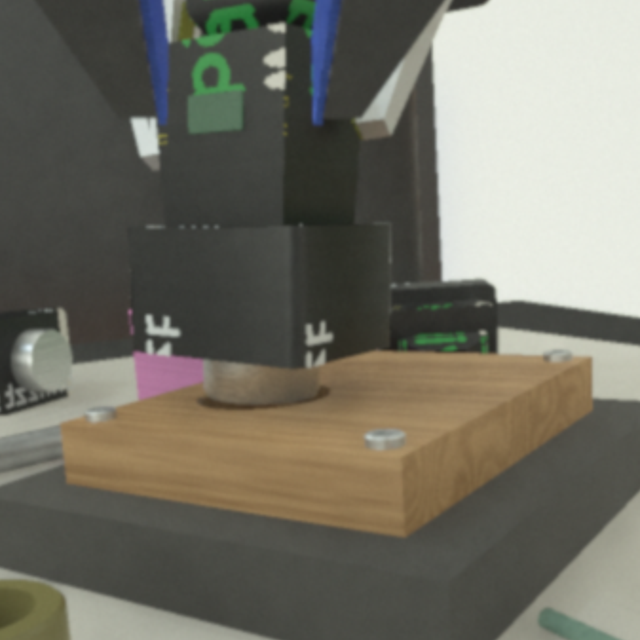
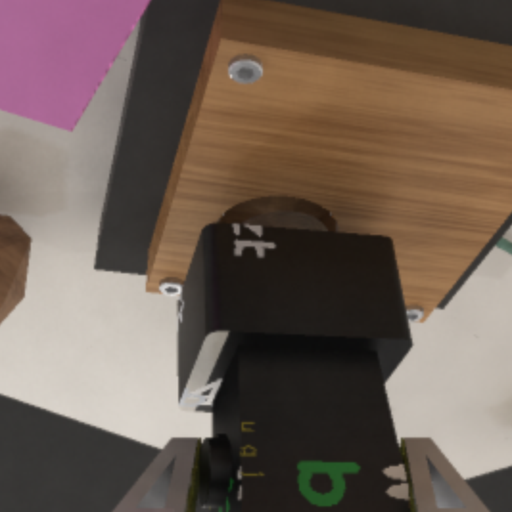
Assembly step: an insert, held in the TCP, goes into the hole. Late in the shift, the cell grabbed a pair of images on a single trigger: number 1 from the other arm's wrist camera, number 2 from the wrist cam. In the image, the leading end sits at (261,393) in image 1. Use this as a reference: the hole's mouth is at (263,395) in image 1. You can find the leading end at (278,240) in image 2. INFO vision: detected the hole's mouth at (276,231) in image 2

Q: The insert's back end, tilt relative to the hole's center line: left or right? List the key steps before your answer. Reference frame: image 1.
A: Leading end at (261,393)
50 mm back along its center line: (259,131)
If it were straight, that would be at (241,132)
The difference has a component of 18.4 px right
At about 5.33 px/mm, that's 18.4 / 5.33 = 3.5 mm
Its back end leans asin(3.5 / 50) = 4° that way, so its leading end points left
So: Right

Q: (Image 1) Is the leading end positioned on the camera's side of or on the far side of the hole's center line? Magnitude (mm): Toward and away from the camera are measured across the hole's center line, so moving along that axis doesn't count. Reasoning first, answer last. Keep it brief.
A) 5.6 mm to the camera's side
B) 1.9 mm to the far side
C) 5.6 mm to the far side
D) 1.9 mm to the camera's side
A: Image 1: leading end at (261,393), hole at (263,395)
Image 2: leading end at (278,240), hole at (276,231)
Let g be the gap along the axis, d the offset away from image 1's camera, and s the offset to the right in image 1
s ≈ -0.4 mm
In image 1 it looks 0.5 mm out along the axis: 0.98 g + 0.19 d = 0.5
In image 2 it looks 1.8 mm out along the axis: 0.83 g - 0.51 d - 0.2 s = 1.8
Solving: g = 0.9 mm, d = -1.9 mm
So: D
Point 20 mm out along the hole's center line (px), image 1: (255,295)
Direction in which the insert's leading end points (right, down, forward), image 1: [0.01, 0.98, 0.18]
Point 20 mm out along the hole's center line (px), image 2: (278,313)
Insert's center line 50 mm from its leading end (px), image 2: (300,463)
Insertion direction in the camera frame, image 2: [-0.03, -0.78, 0.63]
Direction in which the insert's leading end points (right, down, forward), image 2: [-0.10, -0.76, 0.64]
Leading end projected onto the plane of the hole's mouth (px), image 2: (278,236)
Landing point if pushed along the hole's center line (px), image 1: (261,397)

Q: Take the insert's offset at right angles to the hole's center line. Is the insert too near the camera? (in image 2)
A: No

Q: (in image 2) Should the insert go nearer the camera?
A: Yes

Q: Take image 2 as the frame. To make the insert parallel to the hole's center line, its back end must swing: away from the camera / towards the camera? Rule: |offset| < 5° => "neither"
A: neither
